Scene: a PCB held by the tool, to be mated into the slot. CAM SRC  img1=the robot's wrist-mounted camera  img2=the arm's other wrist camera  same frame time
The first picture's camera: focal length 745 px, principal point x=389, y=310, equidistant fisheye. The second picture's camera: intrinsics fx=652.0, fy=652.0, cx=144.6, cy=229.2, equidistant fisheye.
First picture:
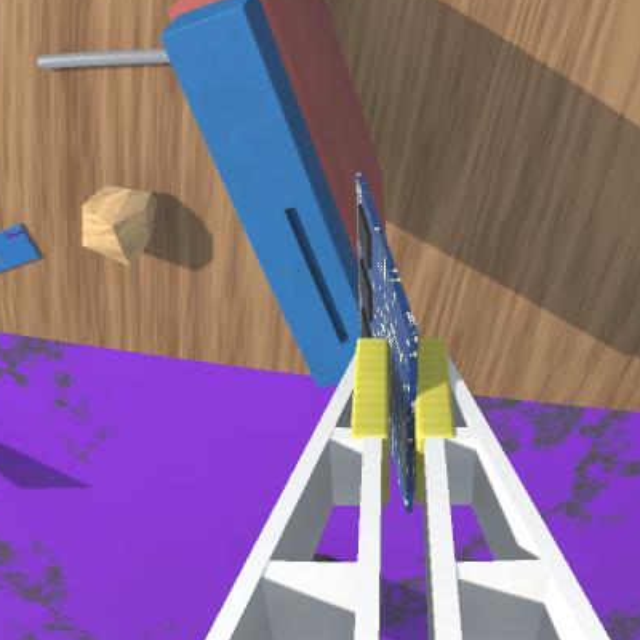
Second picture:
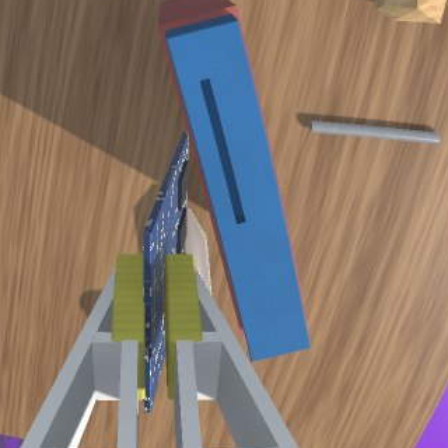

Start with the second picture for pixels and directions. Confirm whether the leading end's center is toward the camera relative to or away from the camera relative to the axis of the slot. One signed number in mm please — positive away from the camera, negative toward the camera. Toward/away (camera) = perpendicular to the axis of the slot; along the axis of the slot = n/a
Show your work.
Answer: The second picture: leading end at x=184, y=204, slot at x=223, y=153
The first picture: leading end at x=361, y=253, slot at x=319, y=280
Let g be the gap along the axis, d the offset away from the second picture's camera, and s the offset to the right in the second picture
s ≈ -13.8 mm
In the second picture it looks 11.4 mm out along the axis: 0.31 g + 0.95 d + 0.11 s = 11.4
In the first picture it looks -7.4 mm out along the axis: 0.57 g - 0.79 d + 0.24 s = -7.4
Solving: g = 8.0 mm, d = 11.0 mm
Answer: +11.0
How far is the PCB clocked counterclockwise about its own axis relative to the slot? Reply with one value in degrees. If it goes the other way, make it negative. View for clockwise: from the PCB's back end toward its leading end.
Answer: -16
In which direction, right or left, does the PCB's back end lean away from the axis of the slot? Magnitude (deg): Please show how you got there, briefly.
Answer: Leading end at x=184, y=204
50 mm back along its center line: x=158, y=293
If it were straight, that would be at x=189, y=287
The difference has a component of 31.7 px left
At about 4.45 px/mm, that's 31.7 / 4.45 = 7.1 mm
Its back end leans asin(7.1 / 50) = 8° that way, so its leading end points right
Answer: 8° left
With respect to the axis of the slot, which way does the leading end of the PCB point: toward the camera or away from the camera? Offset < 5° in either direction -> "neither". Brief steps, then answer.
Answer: Leading end at x=184, y=204
50 mm back along its center line: x=158, y=293
If it were straight, that would be at x=189, y=287
The difference has a component of 2.2 px away from the camera
At about 3.9 px/mm, that's 2.2 / 3.9 = 0.6 mm
Its back end leans asin(0.6 / 50) = 1° that way, so its leading end points toward the camera
Answer: neither
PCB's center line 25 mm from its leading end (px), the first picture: x=376, y=309
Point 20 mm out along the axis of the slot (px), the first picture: x=315, y=325
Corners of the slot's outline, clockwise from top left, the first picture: x=284, y=209, x=294, y=206, x=350, y=342, x=340, y=344
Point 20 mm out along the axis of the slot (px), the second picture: x=229, y=175
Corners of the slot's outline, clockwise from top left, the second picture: x=199, y=80, x=209, y=78, x=245, y=222, x=236, y=224
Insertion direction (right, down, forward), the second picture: [0.03, -0.40, 0.91]
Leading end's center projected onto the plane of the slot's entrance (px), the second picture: x=184, y=195
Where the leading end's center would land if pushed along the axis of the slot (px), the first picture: x=361, y=237
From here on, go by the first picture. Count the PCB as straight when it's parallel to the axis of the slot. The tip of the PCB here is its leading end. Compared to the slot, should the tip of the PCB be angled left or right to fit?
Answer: Right.
